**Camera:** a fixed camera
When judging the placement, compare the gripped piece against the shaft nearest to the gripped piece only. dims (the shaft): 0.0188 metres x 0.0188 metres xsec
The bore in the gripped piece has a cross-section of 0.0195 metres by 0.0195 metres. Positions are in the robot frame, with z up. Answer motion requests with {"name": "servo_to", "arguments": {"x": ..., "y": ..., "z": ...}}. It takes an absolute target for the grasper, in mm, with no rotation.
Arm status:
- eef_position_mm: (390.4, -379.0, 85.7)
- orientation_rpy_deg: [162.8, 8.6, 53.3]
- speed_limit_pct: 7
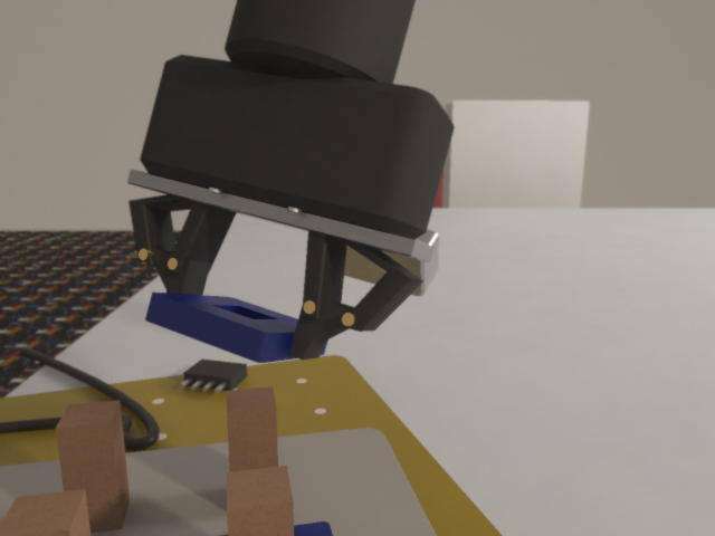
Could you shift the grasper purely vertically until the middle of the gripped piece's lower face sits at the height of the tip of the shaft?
{"name": "servo_to", "arguments": {"x": 390.4, "y": -379.0, "z": 58.4}}
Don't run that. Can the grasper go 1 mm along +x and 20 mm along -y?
{"name": "servo_to", "arguments": {"x": 391.4, "y": -399.0, "z": 85.7}}
